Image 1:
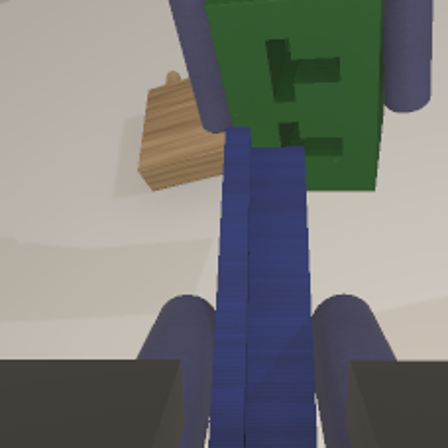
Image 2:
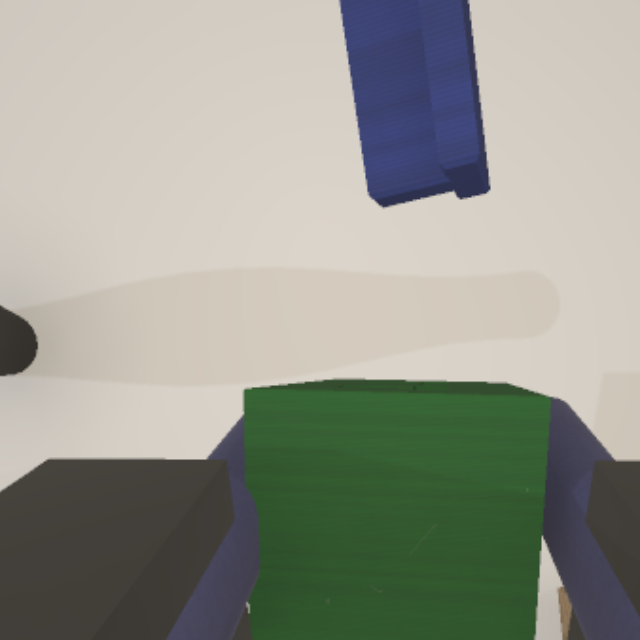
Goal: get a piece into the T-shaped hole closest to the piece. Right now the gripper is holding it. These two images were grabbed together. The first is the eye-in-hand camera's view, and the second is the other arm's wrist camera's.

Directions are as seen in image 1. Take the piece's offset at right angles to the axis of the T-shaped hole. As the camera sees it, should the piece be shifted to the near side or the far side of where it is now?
the near side
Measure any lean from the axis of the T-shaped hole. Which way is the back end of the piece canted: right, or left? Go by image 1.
It's canted right.
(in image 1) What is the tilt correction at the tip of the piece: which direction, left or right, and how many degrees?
Right, 9°
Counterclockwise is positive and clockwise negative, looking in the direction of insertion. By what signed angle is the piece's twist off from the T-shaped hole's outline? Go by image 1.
-8°
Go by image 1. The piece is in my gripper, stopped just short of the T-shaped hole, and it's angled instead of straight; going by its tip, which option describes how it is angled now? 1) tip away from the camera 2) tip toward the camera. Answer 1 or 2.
1
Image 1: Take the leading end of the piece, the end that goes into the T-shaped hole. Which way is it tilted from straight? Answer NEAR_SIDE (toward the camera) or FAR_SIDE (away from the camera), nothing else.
FAR_SIDE
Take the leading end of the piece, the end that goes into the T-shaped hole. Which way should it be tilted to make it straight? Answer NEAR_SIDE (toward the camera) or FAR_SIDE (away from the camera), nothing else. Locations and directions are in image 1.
NEAR_SIDE
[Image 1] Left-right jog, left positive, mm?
-4.9 mm
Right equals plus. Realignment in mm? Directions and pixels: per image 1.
4.9 mm
